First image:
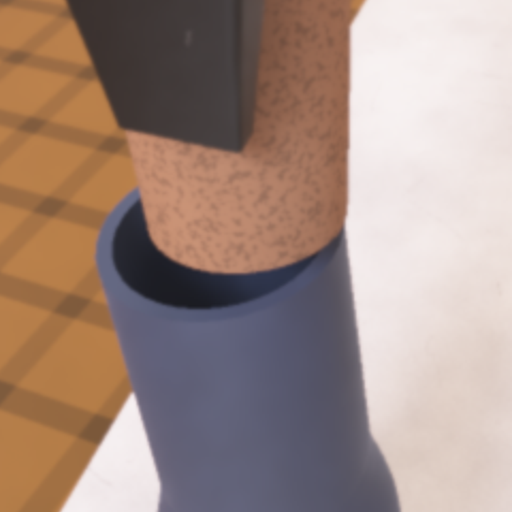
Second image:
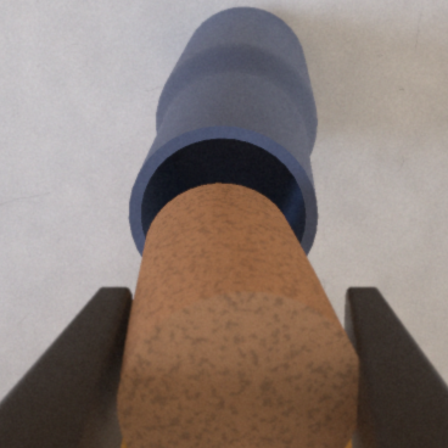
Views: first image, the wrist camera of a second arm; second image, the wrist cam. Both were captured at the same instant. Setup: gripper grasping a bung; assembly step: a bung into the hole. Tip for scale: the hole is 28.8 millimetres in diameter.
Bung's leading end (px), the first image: x=249, y=211
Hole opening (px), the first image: x=220, y=230
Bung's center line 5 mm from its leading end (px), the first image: x=245, y=179
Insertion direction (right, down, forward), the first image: [0.06, 0.81, 0.58]
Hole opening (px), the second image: x=223, y=217
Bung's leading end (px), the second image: x=219, y=254
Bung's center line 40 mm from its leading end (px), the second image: x=239, y=384
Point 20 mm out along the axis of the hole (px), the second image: x=216, y=265
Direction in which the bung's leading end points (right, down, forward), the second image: [-0.12, -0.35, 0.93]
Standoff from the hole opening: 5 mm
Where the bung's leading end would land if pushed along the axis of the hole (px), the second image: x=221, y=243
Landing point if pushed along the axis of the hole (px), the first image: x=253, y=237

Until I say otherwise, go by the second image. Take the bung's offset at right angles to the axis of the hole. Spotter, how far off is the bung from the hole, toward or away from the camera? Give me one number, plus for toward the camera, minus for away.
-5 mm

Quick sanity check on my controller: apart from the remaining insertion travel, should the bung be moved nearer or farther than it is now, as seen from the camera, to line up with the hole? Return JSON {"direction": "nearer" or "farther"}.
{"direction": "nearer"}

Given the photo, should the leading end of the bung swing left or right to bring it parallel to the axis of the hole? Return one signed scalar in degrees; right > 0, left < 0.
7

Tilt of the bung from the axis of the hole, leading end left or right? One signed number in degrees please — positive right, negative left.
-7

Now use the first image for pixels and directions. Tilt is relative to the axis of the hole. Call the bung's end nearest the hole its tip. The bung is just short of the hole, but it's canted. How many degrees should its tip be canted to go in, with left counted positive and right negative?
-4°

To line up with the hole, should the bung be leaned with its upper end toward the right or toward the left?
Its upper end should be leaned toward the left.
